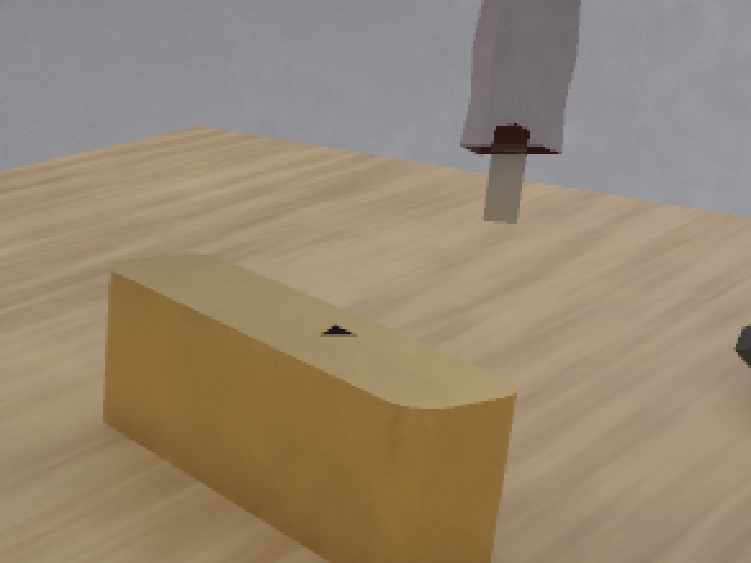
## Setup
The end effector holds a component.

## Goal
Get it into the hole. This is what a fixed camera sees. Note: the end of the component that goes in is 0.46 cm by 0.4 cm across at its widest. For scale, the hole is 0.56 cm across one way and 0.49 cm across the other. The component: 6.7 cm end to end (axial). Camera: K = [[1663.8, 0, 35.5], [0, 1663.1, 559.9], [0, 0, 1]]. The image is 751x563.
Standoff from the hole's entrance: 16.9 mm
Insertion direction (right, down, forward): [-0.03, 0.91, 0.42]
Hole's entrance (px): [338, 332]
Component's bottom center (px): [500, 220]
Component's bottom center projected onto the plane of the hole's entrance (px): [483, 340]
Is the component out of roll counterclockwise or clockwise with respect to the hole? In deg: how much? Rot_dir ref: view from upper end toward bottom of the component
Unclear from this view: somewhere between 40.0° clockwise and 5.0° clockwise. I'd look again from closer, or from another side.
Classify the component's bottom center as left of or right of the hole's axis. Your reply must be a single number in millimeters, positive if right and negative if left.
19.9
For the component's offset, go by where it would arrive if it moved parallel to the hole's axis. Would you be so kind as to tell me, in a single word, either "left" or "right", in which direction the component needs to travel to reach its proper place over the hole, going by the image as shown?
left
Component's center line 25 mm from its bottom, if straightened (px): [528, 28]
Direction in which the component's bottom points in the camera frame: [-0.02, 0.91, 0.42]
